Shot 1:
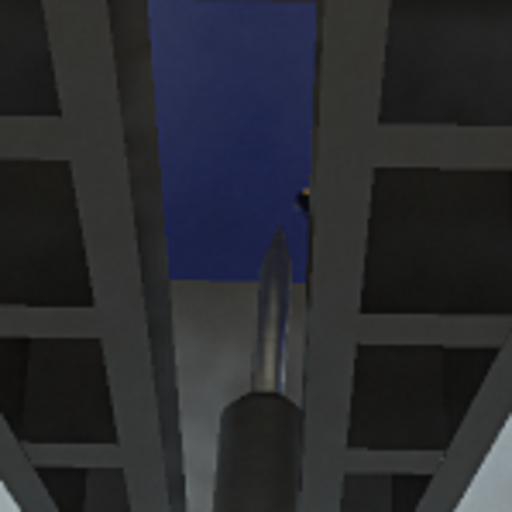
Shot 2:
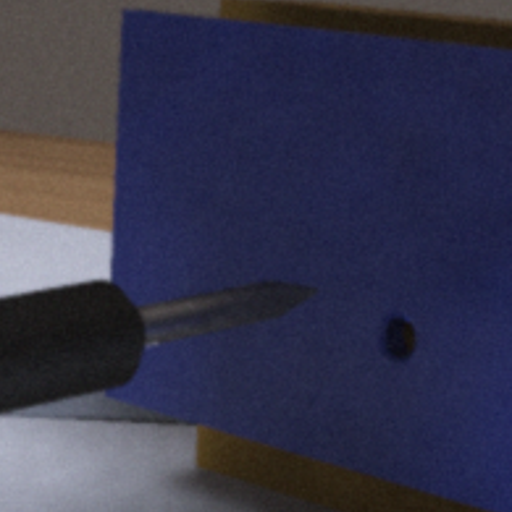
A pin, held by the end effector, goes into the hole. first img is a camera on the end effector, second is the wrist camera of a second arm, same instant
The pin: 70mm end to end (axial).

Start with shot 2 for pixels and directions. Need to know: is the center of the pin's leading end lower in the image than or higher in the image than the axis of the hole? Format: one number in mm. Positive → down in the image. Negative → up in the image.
-5.4

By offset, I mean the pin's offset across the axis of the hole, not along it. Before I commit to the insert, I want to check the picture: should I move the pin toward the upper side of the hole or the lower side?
Move it toward the lower side in the picture.

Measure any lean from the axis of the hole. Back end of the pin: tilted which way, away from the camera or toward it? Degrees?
Away from the camera, 4.0°

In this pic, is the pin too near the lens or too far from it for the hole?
Too far

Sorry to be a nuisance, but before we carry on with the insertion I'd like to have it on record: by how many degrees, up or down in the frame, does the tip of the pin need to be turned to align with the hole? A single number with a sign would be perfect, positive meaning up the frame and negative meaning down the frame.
-4.1°

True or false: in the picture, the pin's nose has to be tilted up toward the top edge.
False
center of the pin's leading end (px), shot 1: [279, 226]
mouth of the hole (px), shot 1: [313, 203]
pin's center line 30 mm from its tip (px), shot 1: [261, 465]
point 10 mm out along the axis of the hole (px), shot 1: [313, 272]
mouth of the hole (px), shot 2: [396, 338]
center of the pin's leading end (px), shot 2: [316, 290]
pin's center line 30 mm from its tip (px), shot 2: [54, 344]
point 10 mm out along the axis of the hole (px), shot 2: [324, 347]
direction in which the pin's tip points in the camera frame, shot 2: [0.70, -0.17, 0.69]
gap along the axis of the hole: 7.5 mm
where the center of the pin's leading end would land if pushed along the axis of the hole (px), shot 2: [370, 284]
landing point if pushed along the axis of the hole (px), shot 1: [281, 174]

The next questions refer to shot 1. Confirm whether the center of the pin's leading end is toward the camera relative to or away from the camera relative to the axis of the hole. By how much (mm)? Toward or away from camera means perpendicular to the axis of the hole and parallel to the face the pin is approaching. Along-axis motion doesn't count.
toward, 4.6 mm

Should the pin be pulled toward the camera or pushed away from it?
pushed

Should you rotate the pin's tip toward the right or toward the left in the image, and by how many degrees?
Toward the left, 2.9°

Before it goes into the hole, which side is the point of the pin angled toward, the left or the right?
It's angled toward the right.
